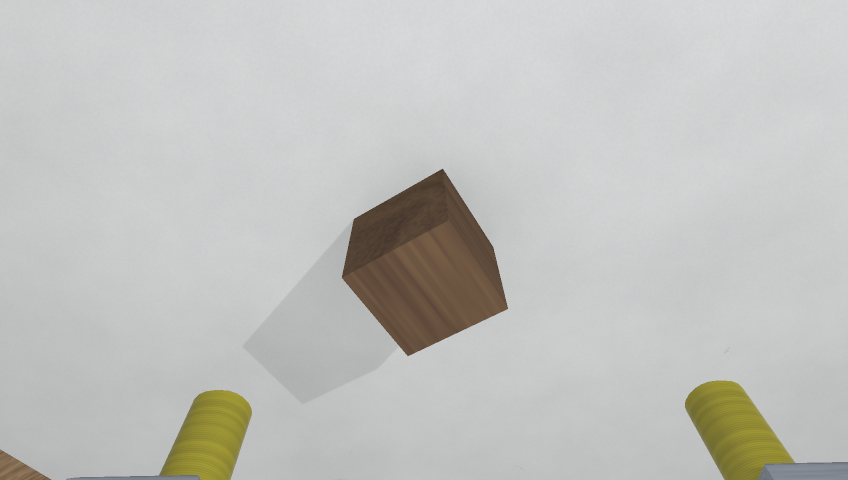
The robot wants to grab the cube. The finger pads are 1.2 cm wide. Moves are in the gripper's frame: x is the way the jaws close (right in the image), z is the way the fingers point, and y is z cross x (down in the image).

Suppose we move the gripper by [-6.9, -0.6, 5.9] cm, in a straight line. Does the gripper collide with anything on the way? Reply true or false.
true
